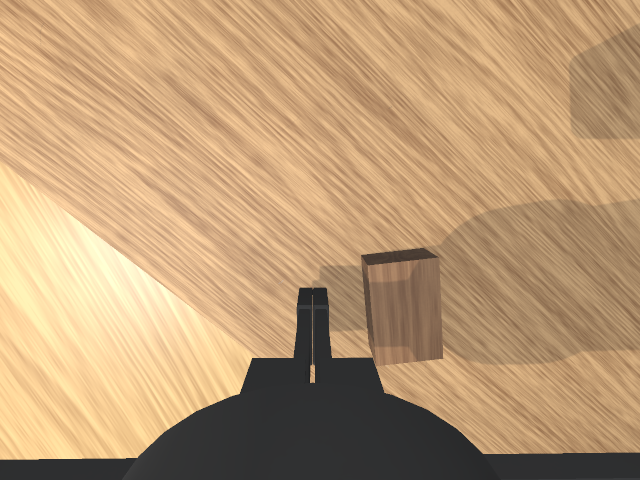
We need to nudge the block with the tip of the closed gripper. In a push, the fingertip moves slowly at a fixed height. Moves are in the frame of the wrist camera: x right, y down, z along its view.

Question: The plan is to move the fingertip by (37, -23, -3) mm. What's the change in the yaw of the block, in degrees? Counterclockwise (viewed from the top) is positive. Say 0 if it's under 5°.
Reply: -26
